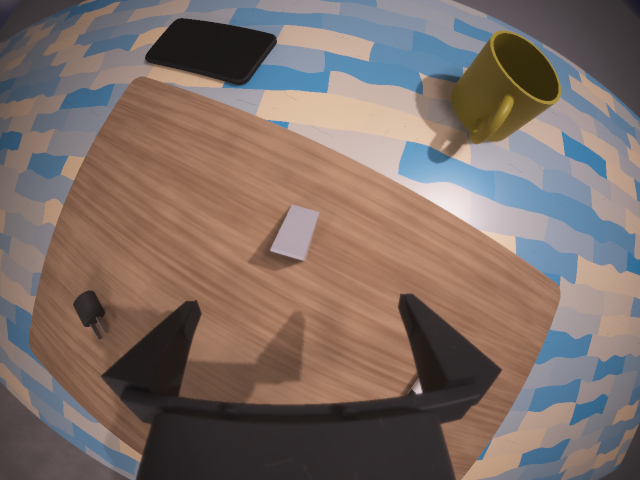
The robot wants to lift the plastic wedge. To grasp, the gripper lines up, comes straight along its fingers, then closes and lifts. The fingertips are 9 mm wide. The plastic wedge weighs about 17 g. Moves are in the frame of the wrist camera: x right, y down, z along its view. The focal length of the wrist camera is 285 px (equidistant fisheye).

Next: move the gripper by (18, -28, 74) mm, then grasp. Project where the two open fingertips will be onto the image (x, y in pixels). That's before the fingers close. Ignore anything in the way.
(264, 245) and (396, 239)

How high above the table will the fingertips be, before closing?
21 mm

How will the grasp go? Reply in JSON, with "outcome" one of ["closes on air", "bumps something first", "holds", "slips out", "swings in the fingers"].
{"outcome": "holds"}

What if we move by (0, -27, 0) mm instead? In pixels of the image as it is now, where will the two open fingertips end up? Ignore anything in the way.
(197, 250) and (400, 242)

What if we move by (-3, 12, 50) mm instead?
(226, 307) and (372, 302)
